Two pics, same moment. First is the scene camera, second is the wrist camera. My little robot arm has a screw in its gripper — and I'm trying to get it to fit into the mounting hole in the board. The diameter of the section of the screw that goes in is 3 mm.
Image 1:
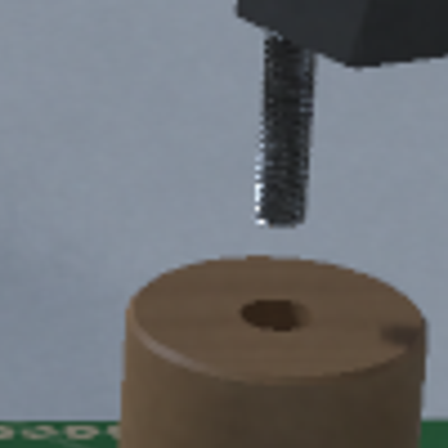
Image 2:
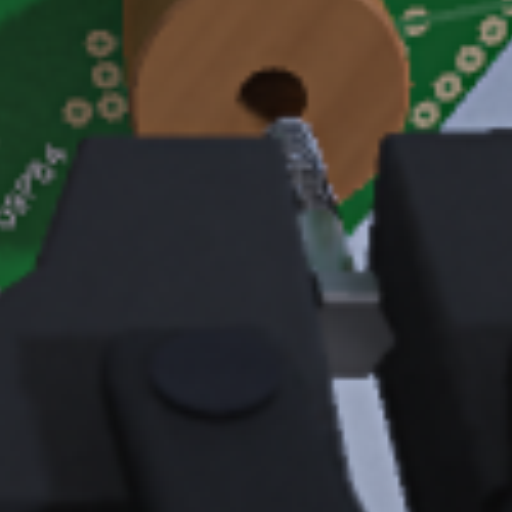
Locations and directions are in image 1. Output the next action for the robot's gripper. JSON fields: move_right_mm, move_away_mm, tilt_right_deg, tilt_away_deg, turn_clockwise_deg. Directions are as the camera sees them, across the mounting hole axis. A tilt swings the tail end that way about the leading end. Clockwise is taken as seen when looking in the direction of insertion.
{"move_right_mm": 0.3, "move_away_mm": -0.1, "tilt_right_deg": 0, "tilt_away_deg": 0, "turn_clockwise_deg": 0}
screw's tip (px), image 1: (279, 219)
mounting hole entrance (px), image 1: (277, 314)
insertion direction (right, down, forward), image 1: [-0.05, 0.87, 0.50]
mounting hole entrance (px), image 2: (271, 100)
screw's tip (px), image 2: (287, 139)
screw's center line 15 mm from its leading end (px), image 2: (325, 269)
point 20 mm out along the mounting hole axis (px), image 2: (317, 263)
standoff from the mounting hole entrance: 5.8 mm
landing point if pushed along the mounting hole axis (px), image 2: (275, 98)
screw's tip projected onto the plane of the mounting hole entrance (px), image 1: (273, 314)
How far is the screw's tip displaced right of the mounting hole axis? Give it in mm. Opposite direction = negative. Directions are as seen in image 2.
0.3
